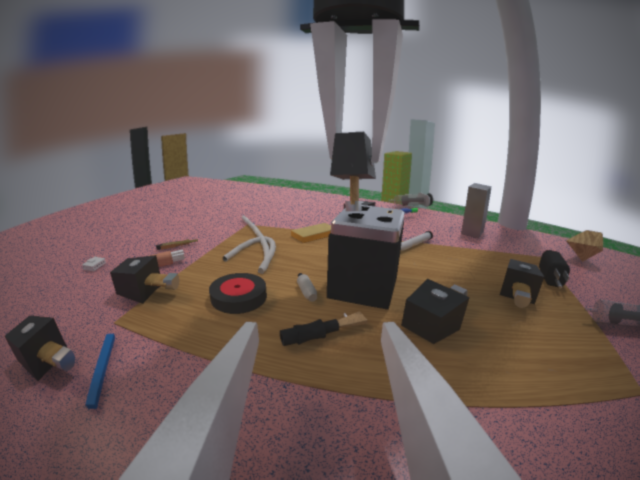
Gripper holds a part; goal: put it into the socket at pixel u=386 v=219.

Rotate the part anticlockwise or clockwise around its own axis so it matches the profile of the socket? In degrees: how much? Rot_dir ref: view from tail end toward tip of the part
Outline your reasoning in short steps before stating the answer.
Across its tip, its midline runs from (347, 211) to (361, 211)
Matched to the socket, that would run from (347, 211) to (361, 211)
So it's rolled about 0°
Answer: 0 degrees
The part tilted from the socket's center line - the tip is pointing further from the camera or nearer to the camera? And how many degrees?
nearer, 15 degrees
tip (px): (354, 211)
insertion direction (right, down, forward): [-0.02, 0.93, 0.37]
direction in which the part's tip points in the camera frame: [0.01, 0.99, 0.10]
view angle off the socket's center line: 73 degrees
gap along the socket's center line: 3.0 mm
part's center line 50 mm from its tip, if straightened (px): (357, 153)
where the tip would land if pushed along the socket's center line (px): (354, 214)
